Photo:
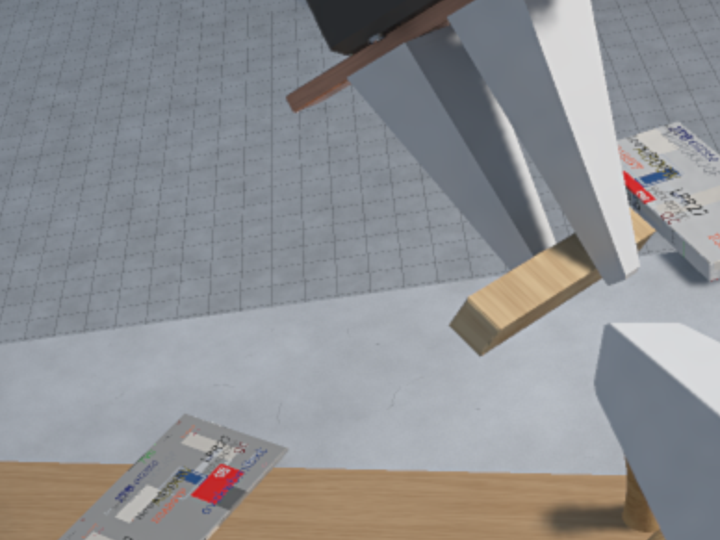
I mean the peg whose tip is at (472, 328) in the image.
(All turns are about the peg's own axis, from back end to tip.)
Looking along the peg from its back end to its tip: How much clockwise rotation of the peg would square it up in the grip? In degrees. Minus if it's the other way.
-26
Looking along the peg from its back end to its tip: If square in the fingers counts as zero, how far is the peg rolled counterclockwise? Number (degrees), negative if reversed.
-26
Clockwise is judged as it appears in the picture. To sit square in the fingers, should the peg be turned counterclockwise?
No
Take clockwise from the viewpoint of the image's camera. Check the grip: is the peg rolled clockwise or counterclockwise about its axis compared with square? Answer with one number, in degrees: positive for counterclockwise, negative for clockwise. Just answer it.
26
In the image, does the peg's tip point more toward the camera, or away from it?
Toward
